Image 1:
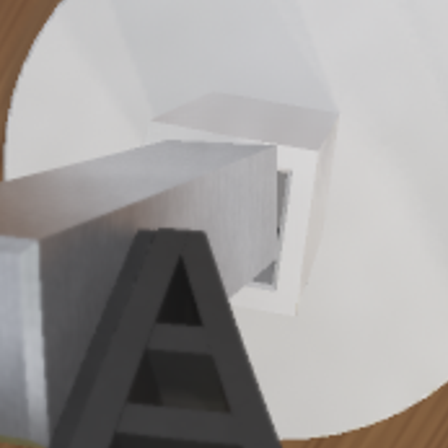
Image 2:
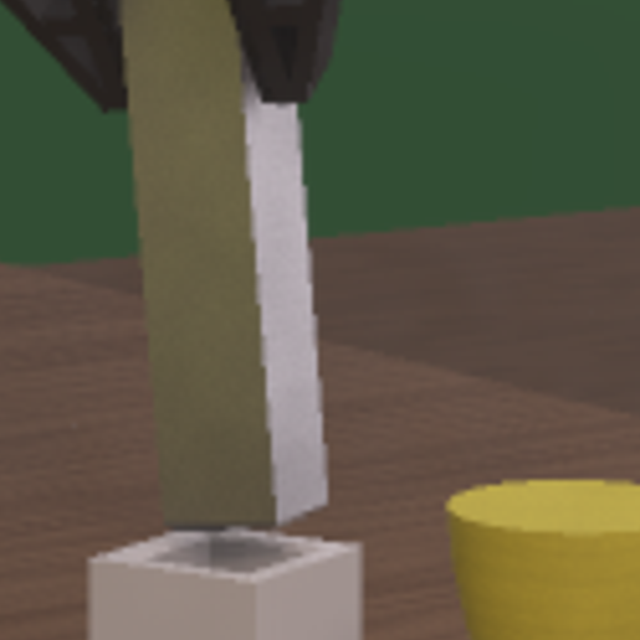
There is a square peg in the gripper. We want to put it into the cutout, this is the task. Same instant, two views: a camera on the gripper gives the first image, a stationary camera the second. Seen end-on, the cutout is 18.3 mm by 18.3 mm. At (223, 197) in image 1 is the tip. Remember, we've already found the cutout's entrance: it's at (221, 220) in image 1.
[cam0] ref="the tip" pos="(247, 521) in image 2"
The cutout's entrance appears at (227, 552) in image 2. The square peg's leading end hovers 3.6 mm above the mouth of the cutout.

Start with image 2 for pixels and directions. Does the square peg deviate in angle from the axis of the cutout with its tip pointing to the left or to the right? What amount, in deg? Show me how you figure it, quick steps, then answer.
Tip at (247, 521)
50 mm back along its center line: (218, 162)
If it were straight, that would be at (247, 164)
The difference has a component of 29.7 px to the left
At about 7.36 px/mm, that's 29.7 / 7.36 = 4.0 mm
Its tail end leans asin(4.0 / 50) = 5° that way, so its tip points to the right
Answer: right, 5 degrees

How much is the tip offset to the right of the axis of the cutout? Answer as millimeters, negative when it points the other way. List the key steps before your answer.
Tip at (247, 521), cutout at (227, 552)
Gap along the axis ≈ 3.6 mm
Pushed straight in, it lands at (247, 546)
Its miss has a component of 19.9 px to the right
Scale that way ≈ 7.27 px/mm
Offset = 19.9 / 7.27 = 2.7 mm
Answer: 2.7

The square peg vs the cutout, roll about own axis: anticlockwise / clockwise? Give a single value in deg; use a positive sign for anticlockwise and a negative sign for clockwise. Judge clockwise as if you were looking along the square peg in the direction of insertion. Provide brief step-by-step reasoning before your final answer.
Across its tip, its midline runs from (198, 522) to (296, 520)
Matched to the cutout, that would run from (202, 521) to (292, 522)
So it's rolled about 9° anticlockwise
Answer: 9

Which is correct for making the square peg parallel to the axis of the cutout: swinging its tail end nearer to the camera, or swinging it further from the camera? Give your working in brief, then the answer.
If it were straight, the square peg would be seen about 78° from end-on
It's seen about 82° from end-on
Its tail end leans 82 - 78 = 4° further from the camera, so its tip points nearer to the camera
Answer: nearer

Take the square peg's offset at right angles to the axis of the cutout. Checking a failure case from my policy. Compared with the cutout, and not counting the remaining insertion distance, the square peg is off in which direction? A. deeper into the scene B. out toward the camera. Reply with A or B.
A

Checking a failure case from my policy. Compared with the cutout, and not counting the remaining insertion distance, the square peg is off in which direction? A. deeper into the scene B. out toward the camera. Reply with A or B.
A

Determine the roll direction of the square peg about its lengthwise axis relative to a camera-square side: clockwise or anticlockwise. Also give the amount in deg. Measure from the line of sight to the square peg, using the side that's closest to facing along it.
clockwise, 26 degrees
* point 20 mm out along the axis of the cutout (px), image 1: (198, 247)
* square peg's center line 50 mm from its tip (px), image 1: (105, 257)
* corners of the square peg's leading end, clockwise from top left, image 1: (176, 146), (271, 151), (272, 248), (177, 242)
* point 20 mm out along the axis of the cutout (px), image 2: (227, 410)
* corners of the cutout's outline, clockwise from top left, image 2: (134, 556), (209, 532), (319, 547), (246, 572)
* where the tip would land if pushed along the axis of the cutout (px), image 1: (227, 193)
